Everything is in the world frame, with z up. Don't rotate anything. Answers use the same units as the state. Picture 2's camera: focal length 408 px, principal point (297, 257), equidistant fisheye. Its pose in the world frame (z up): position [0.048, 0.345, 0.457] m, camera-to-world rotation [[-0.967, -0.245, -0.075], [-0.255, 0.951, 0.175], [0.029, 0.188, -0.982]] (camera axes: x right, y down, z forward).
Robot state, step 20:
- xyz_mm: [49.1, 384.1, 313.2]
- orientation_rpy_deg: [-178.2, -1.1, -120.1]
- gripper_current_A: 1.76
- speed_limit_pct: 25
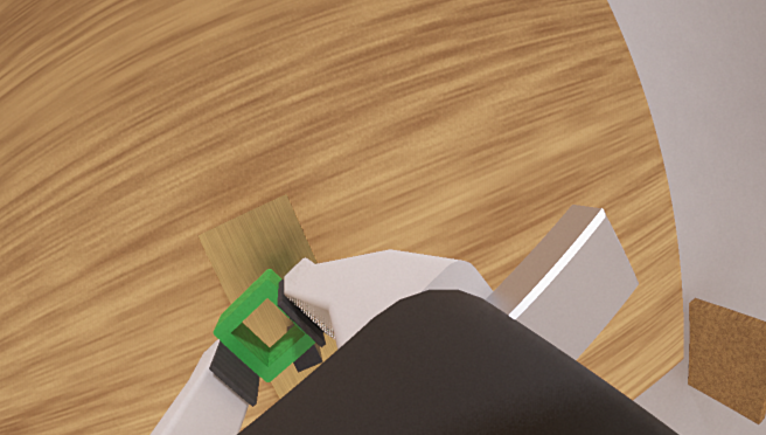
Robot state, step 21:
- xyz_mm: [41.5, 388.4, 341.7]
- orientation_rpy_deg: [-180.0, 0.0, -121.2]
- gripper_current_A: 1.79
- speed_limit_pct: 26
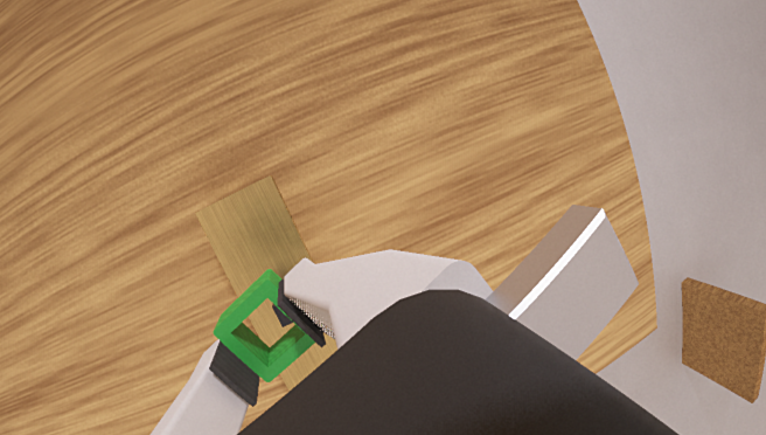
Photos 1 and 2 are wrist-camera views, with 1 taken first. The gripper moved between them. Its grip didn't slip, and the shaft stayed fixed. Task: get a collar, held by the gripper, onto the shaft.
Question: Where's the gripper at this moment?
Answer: [41.5, 388.4, 341.7]
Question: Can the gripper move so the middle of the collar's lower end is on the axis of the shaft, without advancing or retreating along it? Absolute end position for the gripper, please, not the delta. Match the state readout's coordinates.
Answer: [32.2, 400.0, 341.7]
